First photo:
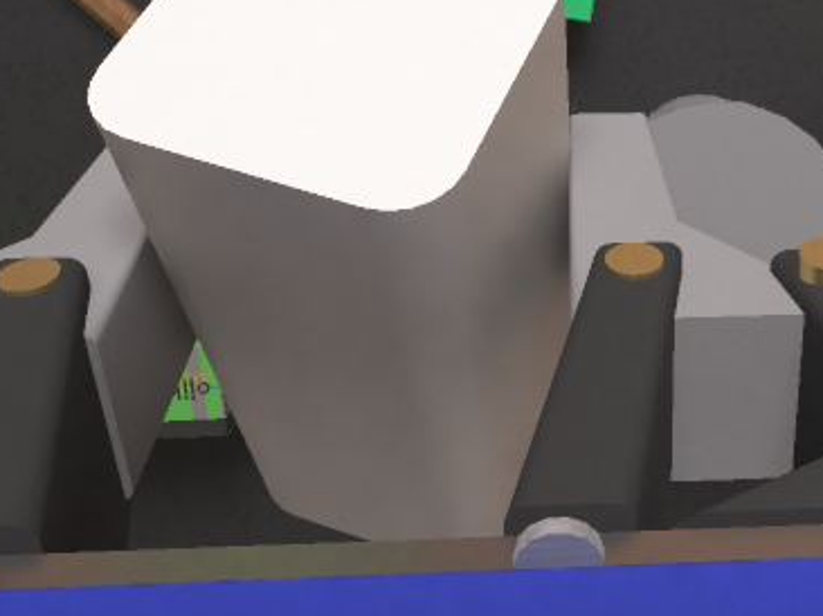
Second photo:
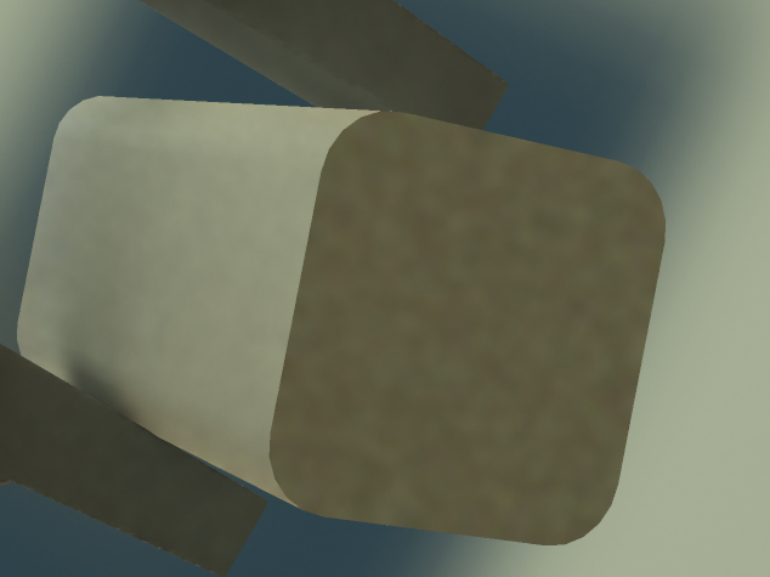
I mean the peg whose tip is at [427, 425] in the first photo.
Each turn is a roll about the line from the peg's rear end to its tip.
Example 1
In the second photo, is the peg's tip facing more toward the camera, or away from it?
Toward
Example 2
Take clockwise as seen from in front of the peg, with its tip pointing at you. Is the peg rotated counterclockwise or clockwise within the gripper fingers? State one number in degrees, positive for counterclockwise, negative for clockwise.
21
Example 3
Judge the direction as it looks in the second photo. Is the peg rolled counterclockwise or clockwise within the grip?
Counterclockwise
